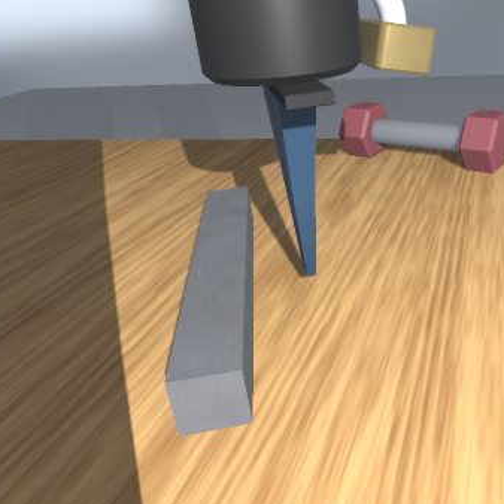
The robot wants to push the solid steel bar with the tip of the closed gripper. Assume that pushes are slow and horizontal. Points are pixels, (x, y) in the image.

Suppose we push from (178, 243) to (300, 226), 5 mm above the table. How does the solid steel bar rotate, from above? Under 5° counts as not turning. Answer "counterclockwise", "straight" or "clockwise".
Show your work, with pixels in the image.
In the image, it goes mostly right.
The center of mass is at (223, 274). Projected to the push's height, it's at (226, 287).
The push's line passes above the center of mass.
Pushing right, above the center of mass, turns it clockwise.
Answer: clockwise
